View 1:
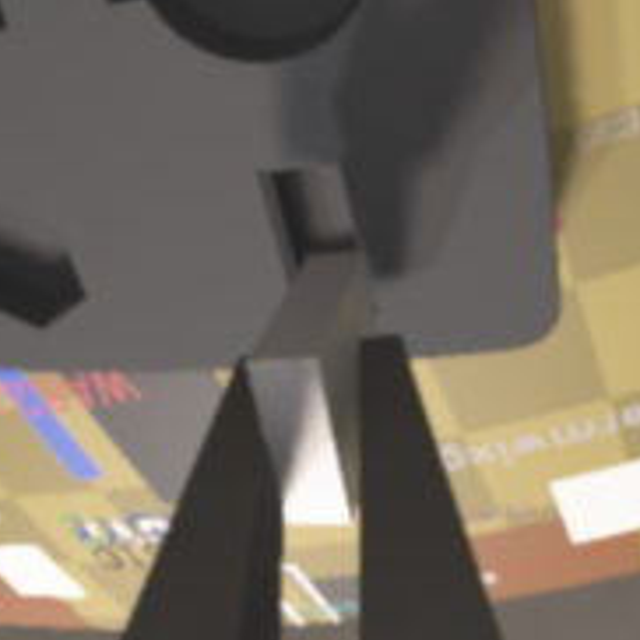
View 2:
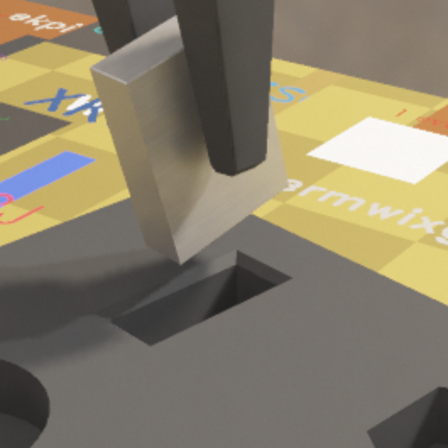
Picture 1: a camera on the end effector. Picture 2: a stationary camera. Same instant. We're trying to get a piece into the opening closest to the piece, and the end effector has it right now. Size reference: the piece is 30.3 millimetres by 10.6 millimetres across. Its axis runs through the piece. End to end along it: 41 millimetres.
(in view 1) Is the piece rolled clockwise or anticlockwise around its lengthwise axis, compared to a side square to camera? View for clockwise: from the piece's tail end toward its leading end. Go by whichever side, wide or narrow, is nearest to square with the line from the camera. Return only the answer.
Anticlockwise

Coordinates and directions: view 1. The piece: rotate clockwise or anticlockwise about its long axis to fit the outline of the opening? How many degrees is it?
0 deg

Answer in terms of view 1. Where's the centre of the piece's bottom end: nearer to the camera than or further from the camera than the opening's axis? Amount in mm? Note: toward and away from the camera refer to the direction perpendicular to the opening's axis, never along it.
9 mm further

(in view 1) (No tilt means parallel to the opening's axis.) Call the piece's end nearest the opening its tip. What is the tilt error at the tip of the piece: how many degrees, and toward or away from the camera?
12° away from the camera
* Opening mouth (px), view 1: (320, 244)
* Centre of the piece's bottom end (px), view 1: (349, 324)
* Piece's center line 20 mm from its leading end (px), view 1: (328, 377)
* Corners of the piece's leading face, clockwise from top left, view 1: (308, 254), (364, 250), (387, 389), (335, 392)
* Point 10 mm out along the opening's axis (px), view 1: (313, 275)
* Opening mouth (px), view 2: (196, 295)
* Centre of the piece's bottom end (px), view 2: (219, 216)
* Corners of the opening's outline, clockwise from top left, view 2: (107, 312), (235, 256), (279, 278), (151, 338)
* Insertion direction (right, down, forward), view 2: [-0.01, 0.84, 0.54]
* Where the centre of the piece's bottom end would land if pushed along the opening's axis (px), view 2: (221, 267)
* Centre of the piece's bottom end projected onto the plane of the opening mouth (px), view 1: (355, 286)
